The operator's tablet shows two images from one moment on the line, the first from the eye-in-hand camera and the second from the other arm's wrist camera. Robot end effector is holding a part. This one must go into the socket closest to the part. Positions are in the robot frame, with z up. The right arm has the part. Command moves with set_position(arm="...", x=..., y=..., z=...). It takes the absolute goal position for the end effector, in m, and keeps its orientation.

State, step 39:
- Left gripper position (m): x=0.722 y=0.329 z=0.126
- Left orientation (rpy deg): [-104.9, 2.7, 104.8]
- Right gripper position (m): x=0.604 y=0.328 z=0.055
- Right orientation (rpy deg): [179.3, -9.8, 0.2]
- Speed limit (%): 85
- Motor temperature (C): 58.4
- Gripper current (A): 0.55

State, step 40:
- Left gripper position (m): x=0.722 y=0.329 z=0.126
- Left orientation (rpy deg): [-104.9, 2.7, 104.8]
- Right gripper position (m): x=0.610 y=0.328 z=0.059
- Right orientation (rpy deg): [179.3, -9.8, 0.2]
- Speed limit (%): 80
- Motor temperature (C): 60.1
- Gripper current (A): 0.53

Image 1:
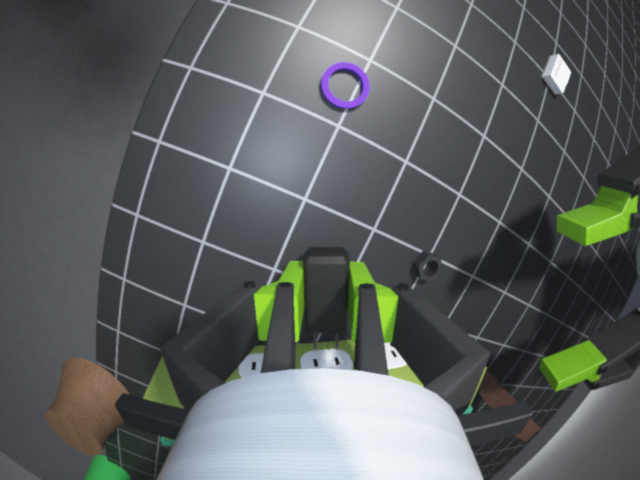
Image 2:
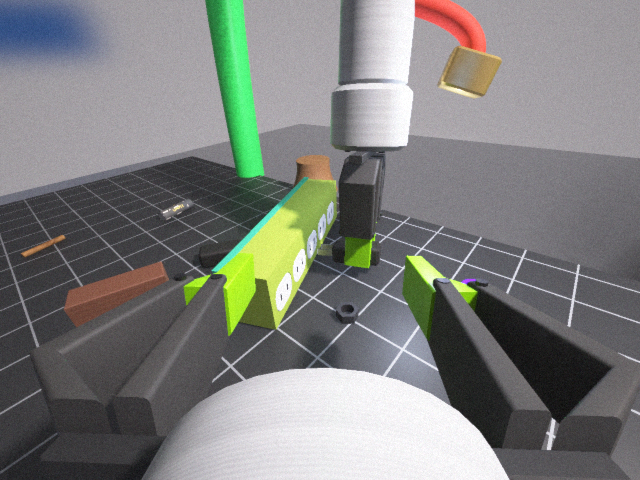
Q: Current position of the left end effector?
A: x=0.722 y=0.329 z=0.126
